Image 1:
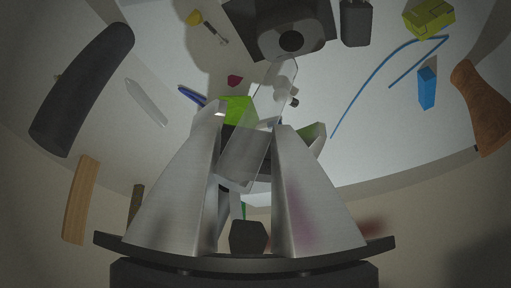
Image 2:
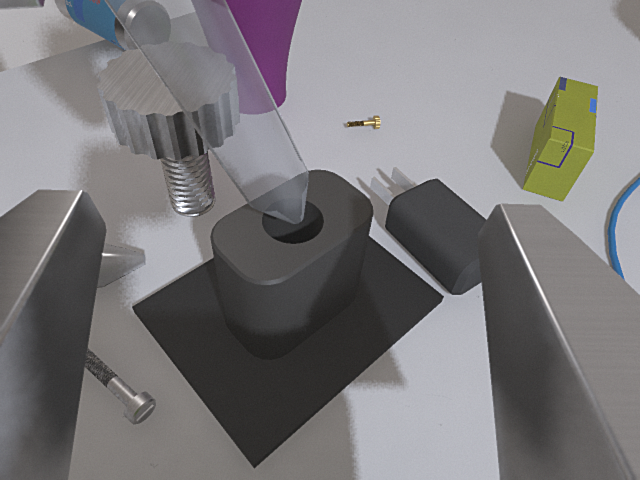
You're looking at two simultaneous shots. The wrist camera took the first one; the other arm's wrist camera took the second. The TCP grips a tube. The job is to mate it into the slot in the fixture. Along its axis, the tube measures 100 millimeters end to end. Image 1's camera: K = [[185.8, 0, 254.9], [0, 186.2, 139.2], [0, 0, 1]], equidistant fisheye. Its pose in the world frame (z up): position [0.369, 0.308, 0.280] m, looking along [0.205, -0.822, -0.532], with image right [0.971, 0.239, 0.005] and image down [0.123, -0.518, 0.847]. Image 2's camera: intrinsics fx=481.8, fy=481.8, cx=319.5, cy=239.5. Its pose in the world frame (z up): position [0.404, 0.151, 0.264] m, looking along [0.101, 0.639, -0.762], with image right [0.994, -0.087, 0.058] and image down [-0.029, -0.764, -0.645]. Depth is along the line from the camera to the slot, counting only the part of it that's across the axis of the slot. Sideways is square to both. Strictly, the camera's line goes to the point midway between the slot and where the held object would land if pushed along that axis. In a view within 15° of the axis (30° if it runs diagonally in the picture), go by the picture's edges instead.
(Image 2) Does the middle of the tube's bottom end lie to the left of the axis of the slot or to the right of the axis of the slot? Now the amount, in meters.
Right, 0.001 m
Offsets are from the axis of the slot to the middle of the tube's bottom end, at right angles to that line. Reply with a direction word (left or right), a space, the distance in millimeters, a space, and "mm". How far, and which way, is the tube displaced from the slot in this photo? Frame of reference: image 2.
right 1 mm
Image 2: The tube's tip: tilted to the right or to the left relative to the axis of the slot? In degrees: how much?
Right, 20.2°
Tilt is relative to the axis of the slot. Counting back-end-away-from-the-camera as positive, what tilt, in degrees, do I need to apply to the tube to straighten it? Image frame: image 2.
7.4 degrees
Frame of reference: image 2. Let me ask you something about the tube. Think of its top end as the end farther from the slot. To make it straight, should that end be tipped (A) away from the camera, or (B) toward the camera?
A
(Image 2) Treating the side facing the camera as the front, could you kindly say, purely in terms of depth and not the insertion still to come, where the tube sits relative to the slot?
In front of it
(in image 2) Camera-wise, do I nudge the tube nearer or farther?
farther
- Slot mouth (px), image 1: [291, 41]
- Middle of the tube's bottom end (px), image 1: [290, 55]
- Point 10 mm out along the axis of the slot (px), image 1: [293, 47]
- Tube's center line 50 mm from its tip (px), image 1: [269, 100]
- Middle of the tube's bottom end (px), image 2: [296, 217]
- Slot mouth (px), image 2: [292, 220]
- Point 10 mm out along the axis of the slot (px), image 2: [293, 196]
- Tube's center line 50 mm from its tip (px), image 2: [214, 78]
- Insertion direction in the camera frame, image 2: [-0.06, 0.64, 0.76]
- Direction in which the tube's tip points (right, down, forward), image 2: [0.29, 0.52, 0.81]
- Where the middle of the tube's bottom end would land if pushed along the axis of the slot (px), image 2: [295, 238]
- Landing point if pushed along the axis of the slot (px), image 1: [288, 49]
